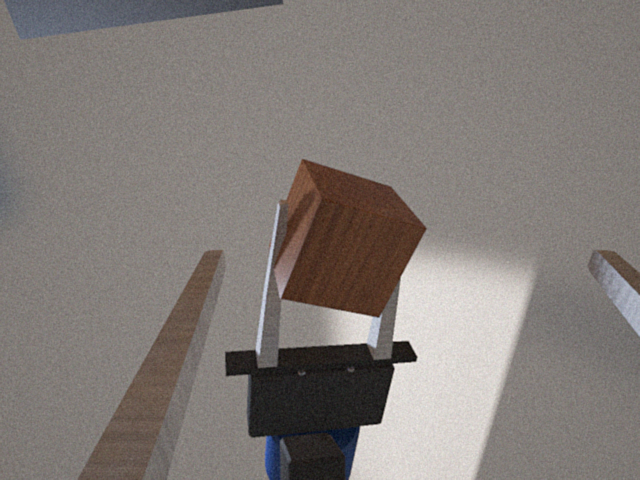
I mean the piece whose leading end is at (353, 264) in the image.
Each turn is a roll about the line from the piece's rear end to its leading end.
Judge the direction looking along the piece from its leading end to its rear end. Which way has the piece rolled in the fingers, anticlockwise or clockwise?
Clockwise

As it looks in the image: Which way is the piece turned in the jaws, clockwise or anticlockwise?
Clockwise

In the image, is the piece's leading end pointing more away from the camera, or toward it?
Toward
